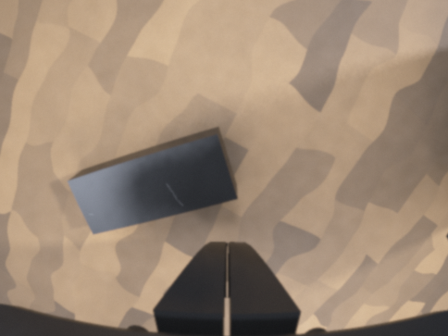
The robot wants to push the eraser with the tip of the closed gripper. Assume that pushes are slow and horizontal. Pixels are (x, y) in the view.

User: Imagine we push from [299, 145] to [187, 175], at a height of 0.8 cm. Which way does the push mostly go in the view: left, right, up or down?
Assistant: left

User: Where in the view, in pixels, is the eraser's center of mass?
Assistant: [151, 183]

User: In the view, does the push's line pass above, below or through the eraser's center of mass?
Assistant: Through it

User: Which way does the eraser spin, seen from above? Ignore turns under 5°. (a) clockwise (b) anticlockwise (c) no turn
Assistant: c
